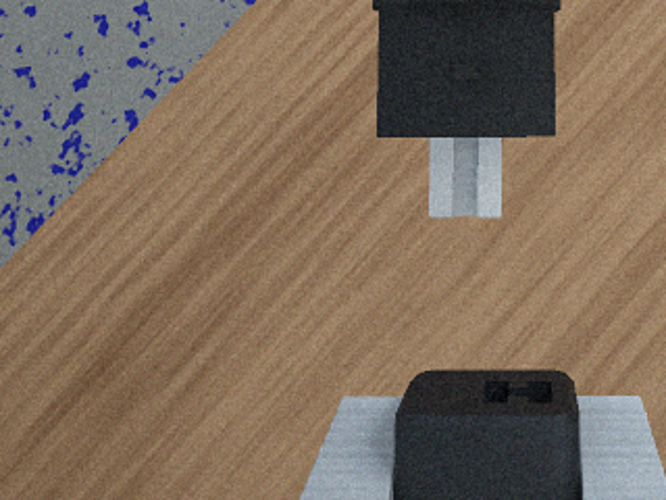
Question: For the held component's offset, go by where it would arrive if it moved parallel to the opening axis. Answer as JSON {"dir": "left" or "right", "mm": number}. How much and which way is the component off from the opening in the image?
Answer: {"dir": "left", "mm": 7.1}
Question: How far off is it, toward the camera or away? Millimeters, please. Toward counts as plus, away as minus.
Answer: +11.1 mm
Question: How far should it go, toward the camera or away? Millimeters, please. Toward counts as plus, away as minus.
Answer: -11.1 mm
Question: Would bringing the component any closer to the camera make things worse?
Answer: Yes
